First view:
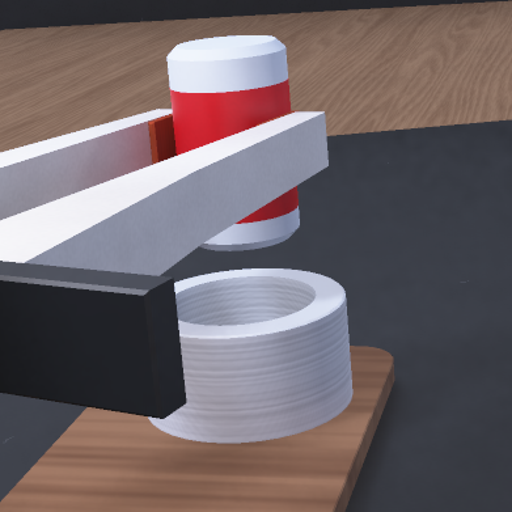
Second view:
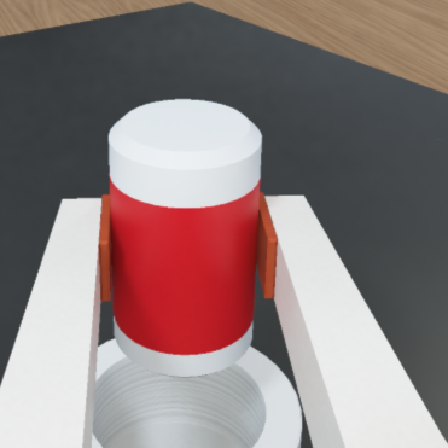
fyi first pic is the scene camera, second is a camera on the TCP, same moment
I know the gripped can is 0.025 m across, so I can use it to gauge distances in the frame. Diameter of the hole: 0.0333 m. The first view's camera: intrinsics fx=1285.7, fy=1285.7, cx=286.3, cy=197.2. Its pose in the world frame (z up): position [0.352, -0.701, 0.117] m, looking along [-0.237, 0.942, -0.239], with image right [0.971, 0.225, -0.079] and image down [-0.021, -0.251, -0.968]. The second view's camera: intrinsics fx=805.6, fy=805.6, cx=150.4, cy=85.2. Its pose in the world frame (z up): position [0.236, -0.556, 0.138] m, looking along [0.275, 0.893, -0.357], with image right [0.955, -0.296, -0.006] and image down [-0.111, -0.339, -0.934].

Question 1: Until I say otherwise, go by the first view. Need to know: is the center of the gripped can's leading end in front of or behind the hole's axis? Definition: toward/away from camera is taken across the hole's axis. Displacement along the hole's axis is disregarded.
behind
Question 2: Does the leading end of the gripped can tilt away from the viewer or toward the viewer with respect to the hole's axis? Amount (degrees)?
0°
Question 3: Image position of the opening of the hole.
[240, 299]
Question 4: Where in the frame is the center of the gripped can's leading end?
[243, 237]
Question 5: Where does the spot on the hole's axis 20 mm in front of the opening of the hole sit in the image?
[232, 211]
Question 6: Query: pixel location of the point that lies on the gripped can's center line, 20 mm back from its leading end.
[235, 147]
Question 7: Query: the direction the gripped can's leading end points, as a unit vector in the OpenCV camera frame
[0.08, 0.97, 0.24]
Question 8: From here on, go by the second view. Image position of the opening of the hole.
[176, 404]
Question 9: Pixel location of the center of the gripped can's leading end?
[182, 337]
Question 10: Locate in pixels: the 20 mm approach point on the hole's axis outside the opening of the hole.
[176, 315]
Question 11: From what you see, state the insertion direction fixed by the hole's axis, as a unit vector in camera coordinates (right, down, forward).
[0.01, 0.93, 0.36]
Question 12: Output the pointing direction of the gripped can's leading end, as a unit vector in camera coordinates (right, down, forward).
[0.01, 0.93, 0.36]
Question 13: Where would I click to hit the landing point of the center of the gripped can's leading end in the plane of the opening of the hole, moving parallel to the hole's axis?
[182, 398]
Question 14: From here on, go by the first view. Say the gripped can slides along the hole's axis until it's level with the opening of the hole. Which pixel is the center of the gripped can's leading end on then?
[248, 297]
